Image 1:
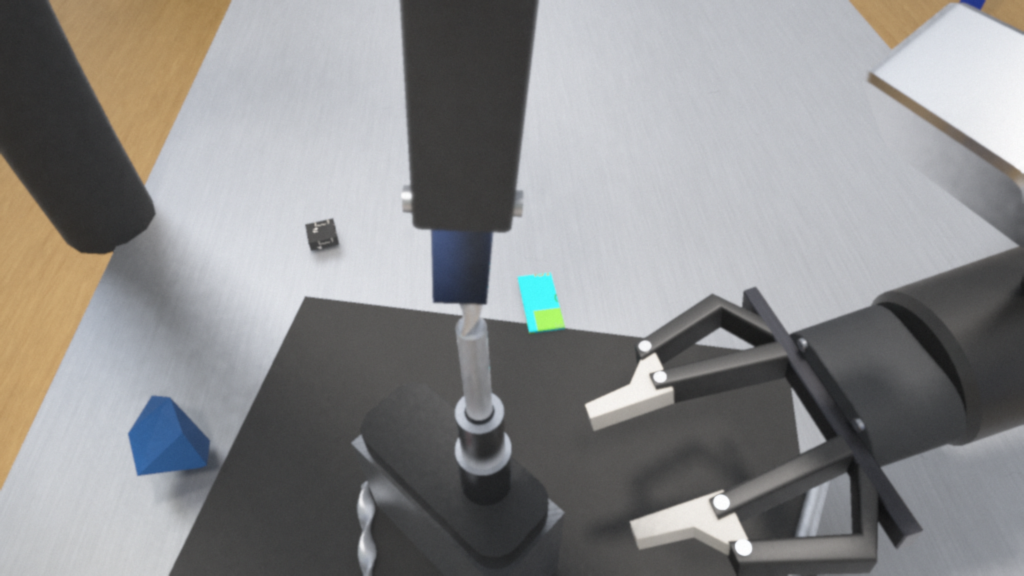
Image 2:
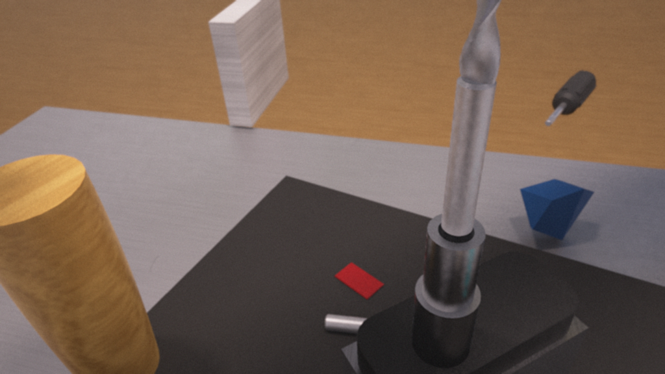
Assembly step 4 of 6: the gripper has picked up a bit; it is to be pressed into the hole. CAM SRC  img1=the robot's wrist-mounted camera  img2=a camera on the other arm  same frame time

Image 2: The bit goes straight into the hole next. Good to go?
Yes. It's lined up and straight, so guide it straight in.
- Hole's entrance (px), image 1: (479, 411)
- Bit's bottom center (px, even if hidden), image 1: (479, 409)
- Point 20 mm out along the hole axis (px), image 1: (476, 376)
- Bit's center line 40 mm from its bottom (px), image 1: (471, 333)
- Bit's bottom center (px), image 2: (456, 227)
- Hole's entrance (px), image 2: (456, 230)
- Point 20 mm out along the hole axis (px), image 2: (464, 171)
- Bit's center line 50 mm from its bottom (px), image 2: (481, 49)
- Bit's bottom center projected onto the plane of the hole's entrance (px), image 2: (456, 230)
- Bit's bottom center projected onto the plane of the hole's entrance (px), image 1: (479, 411)
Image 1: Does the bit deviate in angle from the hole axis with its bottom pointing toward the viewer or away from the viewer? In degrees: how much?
0°
